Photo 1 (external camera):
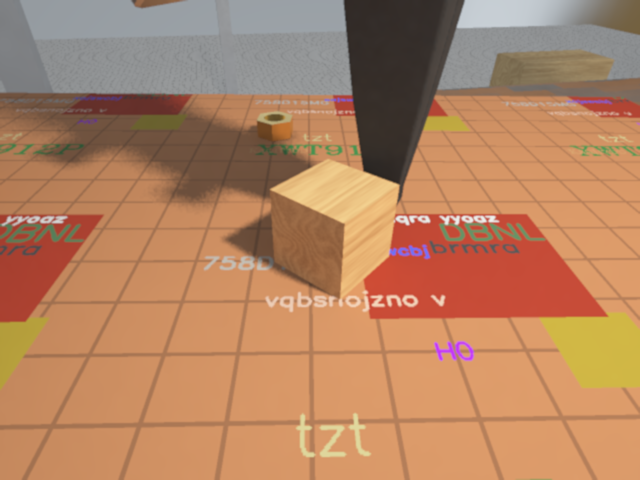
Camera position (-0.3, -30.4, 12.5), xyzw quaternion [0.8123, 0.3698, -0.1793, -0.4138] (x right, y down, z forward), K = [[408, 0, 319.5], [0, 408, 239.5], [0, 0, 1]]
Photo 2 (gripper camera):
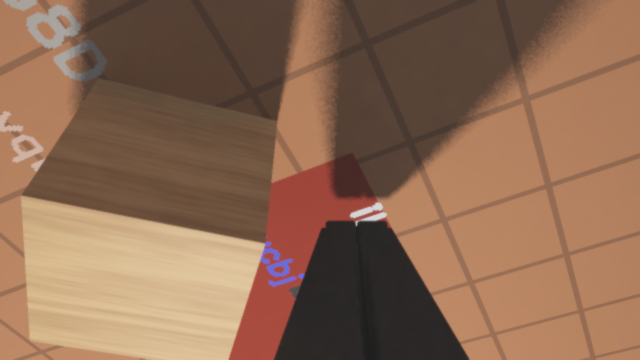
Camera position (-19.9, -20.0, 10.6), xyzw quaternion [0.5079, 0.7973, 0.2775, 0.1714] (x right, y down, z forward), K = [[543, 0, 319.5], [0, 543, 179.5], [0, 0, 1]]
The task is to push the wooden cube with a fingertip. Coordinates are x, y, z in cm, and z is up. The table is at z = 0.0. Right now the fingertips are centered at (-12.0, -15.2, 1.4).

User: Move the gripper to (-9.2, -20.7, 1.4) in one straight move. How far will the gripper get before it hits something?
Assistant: About 1.0 cm

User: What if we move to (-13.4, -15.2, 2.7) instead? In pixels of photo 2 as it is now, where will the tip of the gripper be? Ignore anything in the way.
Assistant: (391, 245)
